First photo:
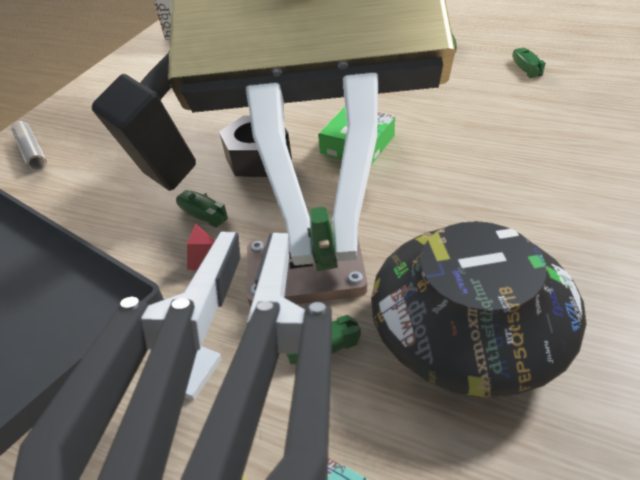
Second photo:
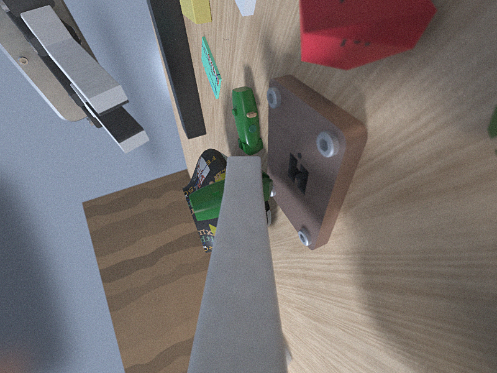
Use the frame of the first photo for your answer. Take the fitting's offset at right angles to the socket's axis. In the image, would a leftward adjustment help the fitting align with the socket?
Yes

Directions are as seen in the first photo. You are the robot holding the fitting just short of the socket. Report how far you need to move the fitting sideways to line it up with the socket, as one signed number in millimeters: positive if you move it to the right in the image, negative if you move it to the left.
-12.1 mm

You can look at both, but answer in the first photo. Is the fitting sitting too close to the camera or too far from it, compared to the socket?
Too close

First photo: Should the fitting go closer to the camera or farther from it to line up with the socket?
Farther

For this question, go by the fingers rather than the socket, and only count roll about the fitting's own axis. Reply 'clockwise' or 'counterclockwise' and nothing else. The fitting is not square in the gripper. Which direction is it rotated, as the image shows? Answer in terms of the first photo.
counterclockwise

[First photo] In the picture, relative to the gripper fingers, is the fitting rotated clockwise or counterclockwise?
It's rotated counterclockwise.

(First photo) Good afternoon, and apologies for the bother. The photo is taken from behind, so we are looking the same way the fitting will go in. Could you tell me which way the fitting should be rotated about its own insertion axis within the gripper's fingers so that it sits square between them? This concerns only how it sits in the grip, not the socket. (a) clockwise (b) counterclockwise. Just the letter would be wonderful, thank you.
a
